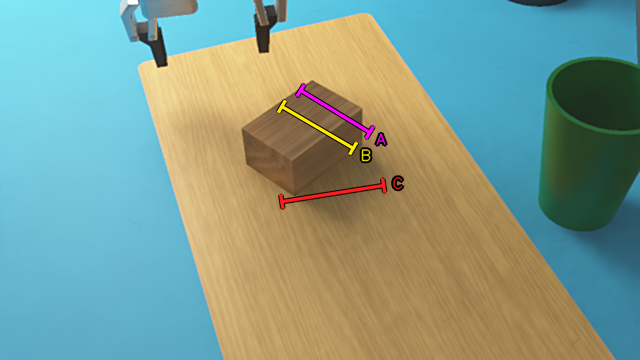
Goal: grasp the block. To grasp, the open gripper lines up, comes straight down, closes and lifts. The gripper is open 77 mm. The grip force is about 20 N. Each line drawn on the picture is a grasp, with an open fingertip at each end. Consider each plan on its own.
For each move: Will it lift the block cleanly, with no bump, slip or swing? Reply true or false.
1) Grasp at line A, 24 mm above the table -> true
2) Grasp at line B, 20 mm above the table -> true
